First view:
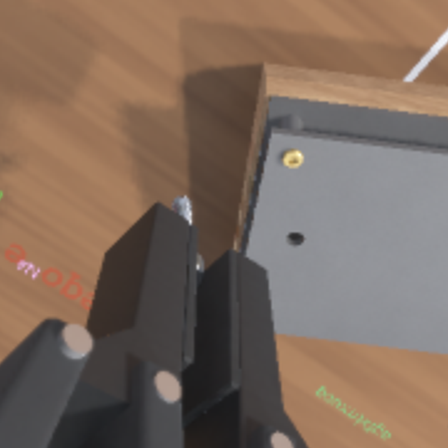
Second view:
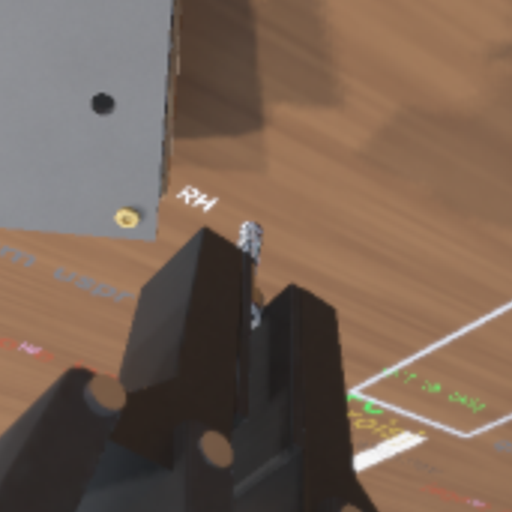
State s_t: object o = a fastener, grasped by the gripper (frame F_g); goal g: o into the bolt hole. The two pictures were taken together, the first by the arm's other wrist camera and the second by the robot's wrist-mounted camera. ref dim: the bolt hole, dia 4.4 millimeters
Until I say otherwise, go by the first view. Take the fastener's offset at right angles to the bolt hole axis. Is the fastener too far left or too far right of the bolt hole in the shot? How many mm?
Left, 25.2 mm
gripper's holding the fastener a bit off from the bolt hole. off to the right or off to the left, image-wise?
to the left
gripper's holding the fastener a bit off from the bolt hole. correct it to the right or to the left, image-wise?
to the right
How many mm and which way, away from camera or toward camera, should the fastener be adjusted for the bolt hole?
19.4 mm away from the camera.
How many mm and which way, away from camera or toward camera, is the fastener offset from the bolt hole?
19.4 mm toward the camera.
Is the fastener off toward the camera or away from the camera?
toward the camera
